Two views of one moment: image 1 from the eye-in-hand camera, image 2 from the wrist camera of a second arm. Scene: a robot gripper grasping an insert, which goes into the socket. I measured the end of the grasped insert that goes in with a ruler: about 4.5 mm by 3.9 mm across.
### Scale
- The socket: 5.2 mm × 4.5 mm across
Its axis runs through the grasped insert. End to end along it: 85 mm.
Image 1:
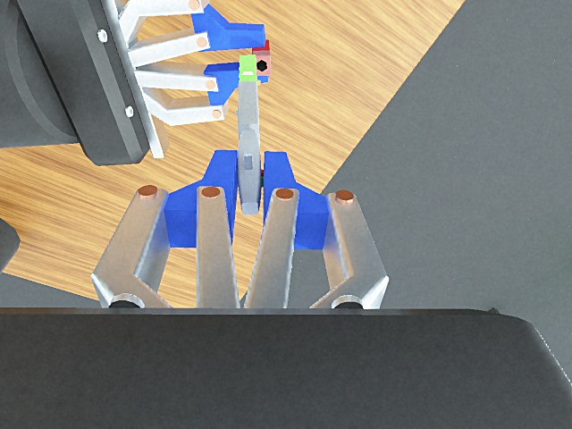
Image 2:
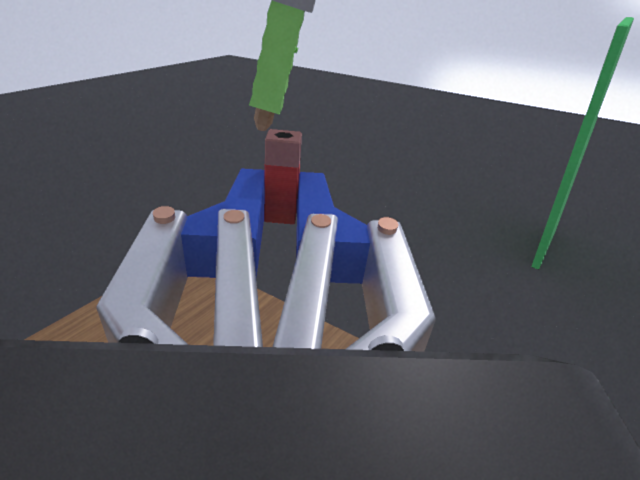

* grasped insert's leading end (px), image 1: [247, 56]
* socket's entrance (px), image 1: [261, 65]
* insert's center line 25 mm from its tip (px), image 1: [248, 89]
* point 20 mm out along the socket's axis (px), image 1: [262, 82]
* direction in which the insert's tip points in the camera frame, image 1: [-0.07, -0.77, 0.64]
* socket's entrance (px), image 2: [284, 135]
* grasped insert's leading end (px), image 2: [261, 129]
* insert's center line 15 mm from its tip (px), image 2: [275, 66]
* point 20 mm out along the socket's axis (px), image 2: [287, 51]
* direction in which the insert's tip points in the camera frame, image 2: [-0.28, 0.80, 0.52]
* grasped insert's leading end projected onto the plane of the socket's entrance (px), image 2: [261, 141]
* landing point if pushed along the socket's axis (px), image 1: [248, 54]

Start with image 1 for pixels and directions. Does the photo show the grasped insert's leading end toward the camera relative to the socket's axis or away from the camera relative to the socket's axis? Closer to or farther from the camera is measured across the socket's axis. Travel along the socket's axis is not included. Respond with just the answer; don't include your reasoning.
toward

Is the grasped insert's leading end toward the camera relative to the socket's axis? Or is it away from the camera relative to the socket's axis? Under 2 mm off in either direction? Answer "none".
toward

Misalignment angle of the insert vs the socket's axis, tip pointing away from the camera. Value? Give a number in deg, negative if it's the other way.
-11

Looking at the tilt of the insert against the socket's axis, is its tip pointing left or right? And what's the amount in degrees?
1 degree left
